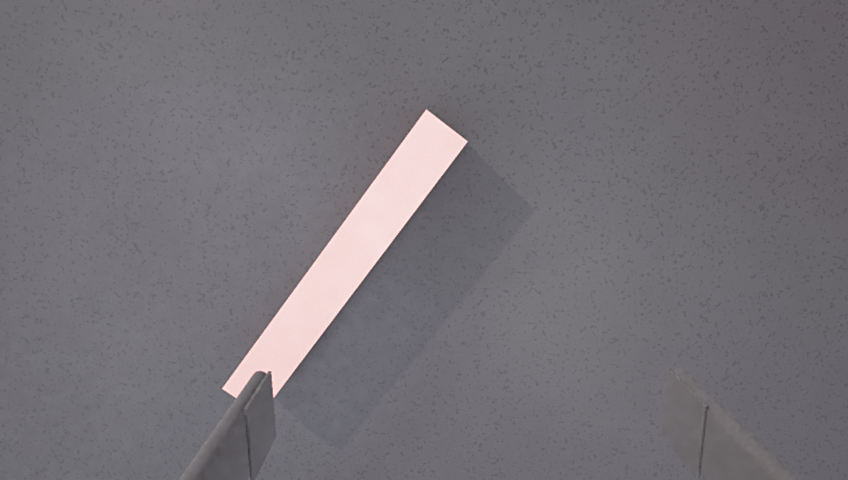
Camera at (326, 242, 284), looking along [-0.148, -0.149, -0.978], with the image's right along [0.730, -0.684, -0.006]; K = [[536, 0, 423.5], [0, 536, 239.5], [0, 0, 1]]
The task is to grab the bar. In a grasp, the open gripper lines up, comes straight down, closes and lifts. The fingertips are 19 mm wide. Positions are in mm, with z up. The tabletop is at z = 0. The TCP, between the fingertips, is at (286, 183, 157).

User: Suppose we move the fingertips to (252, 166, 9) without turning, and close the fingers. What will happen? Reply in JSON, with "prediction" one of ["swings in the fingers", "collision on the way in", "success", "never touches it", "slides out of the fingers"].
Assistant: {"prediction": "collision on the way in"}

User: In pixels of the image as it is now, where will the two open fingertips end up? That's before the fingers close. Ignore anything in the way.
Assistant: (329, 326) and (515, 325)
